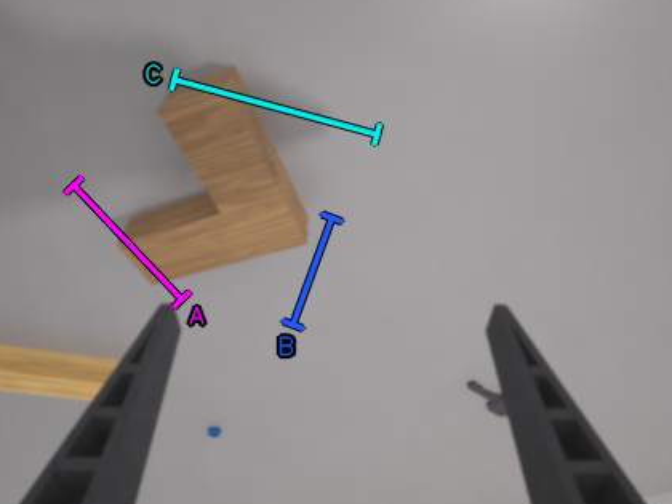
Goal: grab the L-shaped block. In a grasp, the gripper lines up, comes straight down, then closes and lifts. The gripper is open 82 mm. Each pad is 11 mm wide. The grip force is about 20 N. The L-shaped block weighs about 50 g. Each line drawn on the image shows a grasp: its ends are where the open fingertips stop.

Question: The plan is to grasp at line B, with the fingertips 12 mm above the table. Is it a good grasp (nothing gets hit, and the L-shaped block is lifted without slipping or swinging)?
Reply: No
